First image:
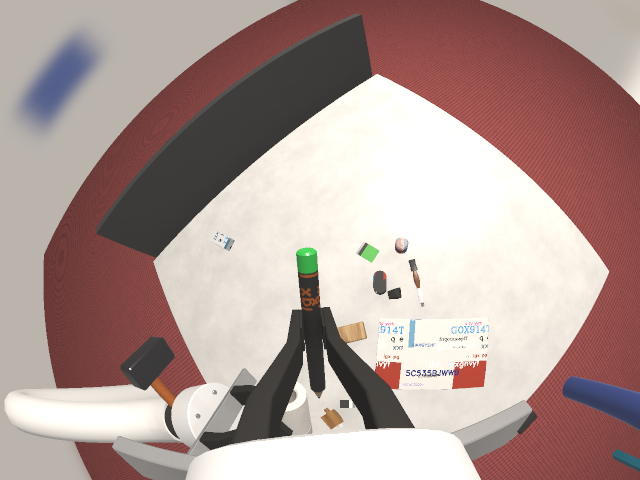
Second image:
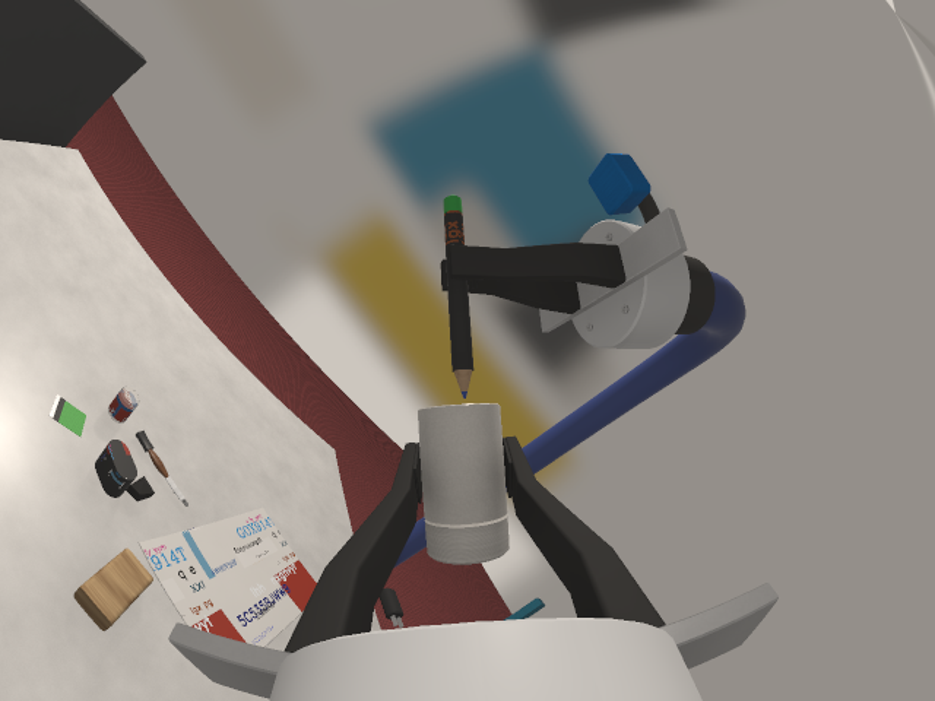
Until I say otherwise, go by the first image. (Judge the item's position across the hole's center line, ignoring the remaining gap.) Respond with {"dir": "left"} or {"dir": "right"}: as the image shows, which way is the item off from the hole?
{"dir": "right"}
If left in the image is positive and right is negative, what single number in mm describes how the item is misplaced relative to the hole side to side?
-23.1 mm
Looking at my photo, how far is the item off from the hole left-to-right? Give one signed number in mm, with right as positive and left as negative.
+23.1 mm
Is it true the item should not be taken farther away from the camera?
No
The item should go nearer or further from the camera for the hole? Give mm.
Further, 12.5 mm.
